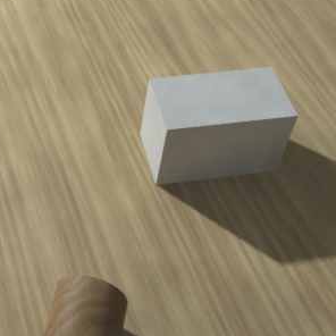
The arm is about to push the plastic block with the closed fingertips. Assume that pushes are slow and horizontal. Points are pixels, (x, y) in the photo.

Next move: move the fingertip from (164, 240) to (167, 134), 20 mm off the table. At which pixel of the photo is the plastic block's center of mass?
(213, 125)

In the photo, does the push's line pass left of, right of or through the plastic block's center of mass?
Left of it

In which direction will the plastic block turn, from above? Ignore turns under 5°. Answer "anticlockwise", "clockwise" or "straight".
clockwise
